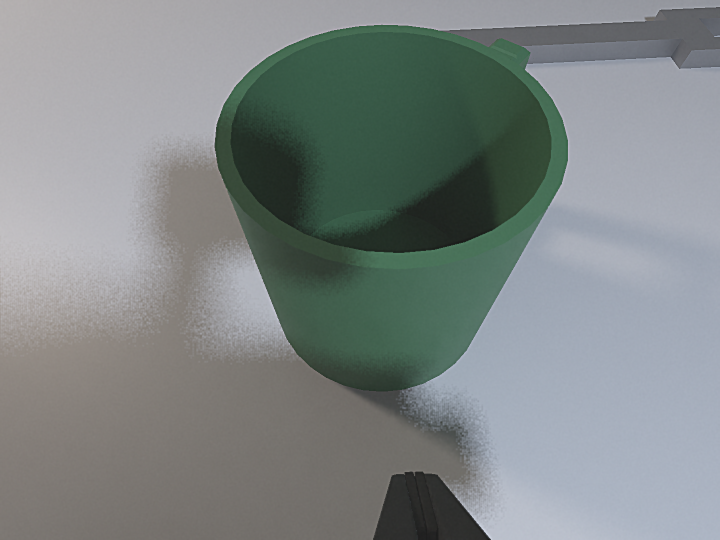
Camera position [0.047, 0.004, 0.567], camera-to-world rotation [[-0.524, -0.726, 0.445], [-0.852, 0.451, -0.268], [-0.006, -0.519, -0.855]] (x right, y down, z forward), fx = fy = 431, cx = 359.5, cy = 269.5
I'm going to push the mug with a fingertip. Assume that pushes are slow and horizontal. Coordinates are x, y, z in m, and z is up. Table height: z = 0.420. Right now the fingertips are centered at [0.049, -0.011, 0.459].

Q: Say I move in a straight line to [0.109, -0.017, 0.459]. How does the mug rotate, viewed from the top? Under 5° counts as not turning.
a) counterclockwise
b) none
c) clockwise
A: c

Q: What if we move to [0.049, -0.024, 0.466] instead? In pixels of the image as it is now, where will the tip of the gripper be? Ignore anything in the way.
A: [466, 447]

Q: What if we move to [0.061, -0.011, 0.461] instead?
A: [385, 438]
